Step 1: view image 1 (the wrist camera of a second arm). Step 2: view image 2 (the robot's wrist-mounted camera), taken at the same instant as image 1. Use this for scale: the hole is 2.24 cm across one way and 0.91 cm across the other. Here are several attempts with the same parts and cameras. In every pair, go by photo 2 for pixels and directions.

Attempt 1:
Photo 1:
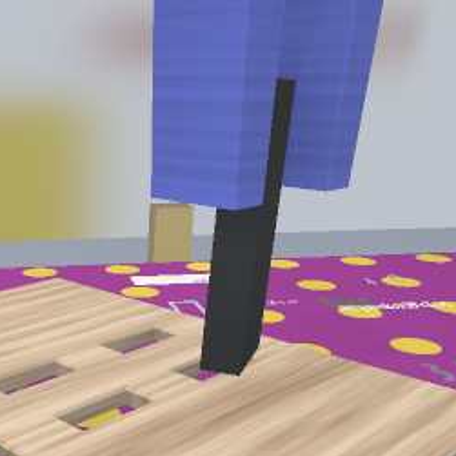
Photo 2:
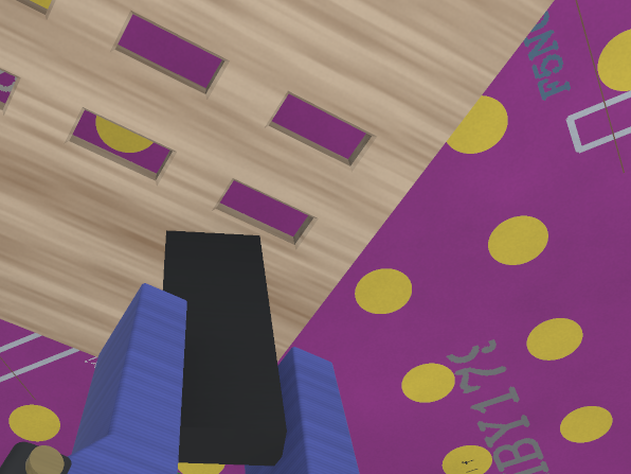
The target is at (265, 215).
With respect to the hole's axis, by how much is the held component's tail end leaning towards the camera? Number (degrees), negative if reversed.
-1

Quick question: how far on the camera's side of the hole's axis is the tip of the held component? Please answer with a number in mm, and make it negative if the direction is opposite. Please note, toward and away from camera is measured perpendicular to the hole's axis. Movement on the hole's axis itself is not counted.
-4.3

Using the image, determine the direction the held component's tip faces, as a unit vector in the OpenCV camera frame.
[-0.03, -0.48, 0.88]

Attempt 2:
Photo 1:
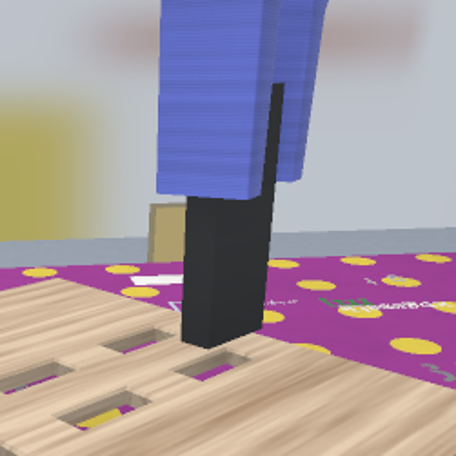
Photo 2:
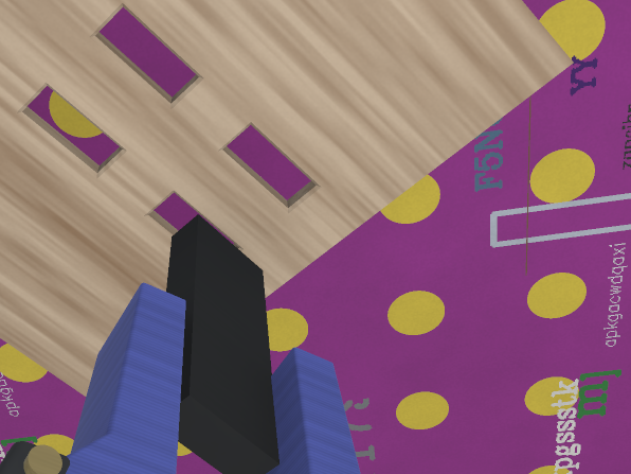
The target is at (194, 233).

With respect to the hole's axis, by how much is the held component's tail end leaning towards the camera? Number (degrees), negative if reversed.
2

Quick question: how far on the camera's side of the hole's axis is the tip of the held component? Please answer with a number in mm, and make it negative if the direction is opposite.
-1.9

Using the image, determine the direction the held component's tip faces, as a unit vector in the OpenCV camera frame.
[0.00, -0.45, 0.89]

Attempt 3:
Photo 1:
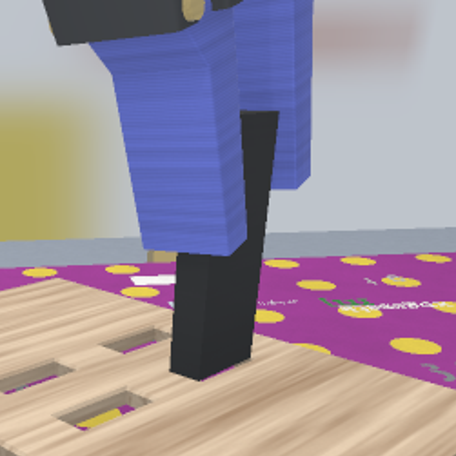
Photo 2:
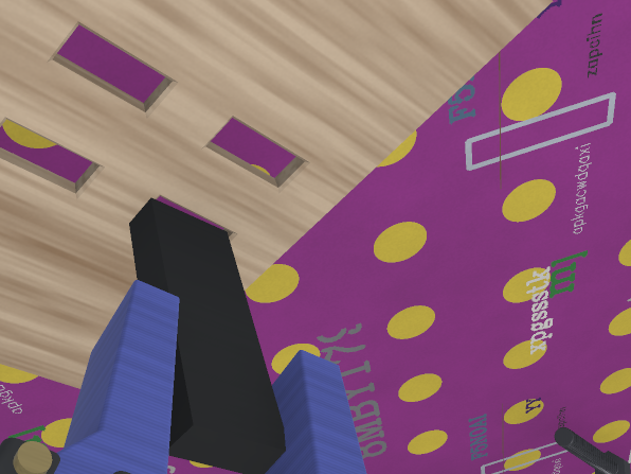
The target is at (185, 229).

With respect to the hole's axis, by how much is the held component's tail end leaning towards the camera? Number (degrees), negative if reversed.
0

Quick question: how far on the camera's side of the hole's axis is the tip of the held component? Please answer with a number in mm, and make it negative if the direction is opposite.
1.3

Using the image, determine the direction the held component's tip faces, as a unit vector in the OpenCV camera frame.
[-0.19, -0.61, 0.77]

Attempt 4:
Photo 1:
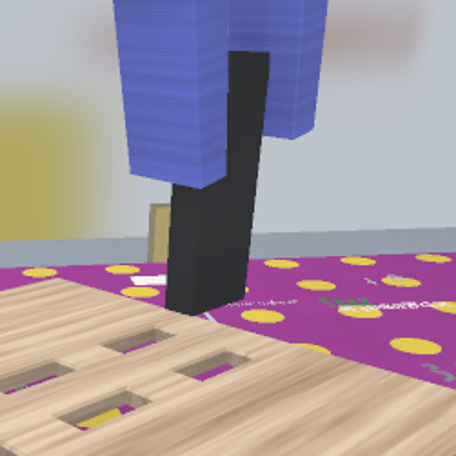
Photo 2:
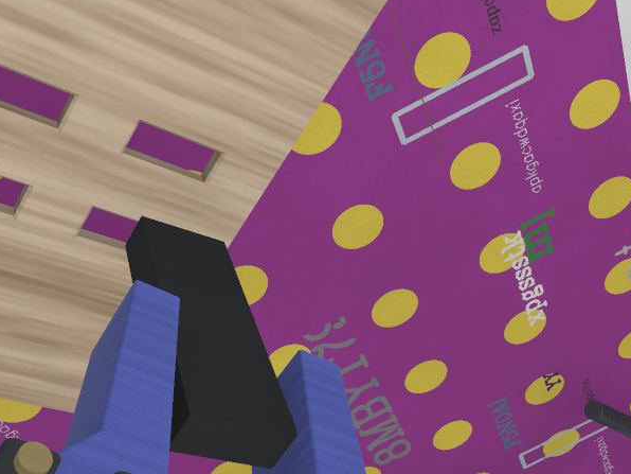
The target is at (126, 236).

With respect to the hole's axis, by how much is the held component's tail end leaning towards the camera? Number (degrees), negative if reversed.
0

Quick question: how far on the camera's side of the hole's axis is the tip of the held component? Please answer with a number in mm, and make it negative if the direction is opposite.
3.2

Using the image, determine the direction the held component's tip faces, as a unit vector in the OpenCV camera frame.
[-0.22, -0.50, 0.84]

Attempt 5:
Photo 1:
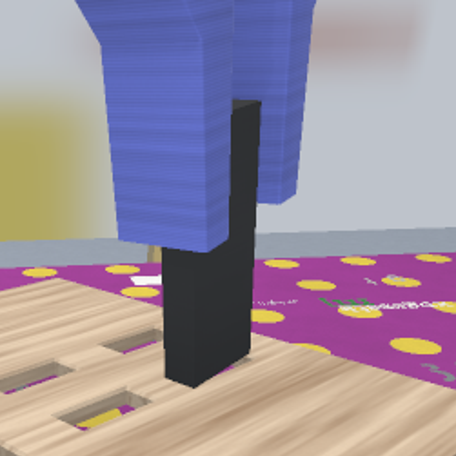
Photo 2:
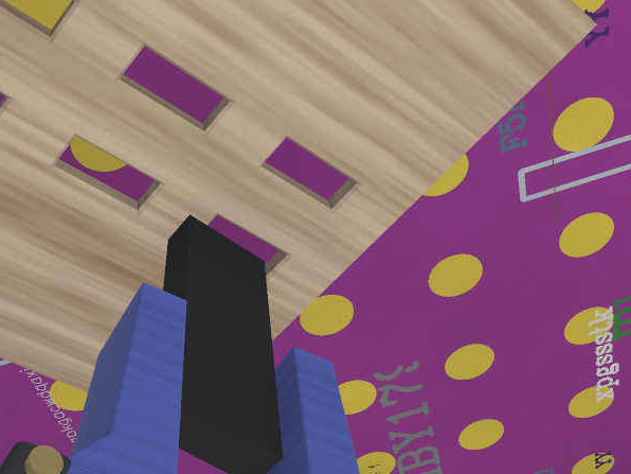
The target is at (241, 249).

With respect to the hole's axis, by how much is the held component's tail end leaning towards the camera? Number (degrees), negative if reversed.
5

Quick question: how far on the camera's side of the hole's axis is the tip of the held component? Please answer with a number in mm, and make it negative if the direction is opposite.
2.9

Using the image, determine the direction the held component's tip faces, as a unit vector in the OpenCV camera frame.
[0.00, -0.47, 0.88]
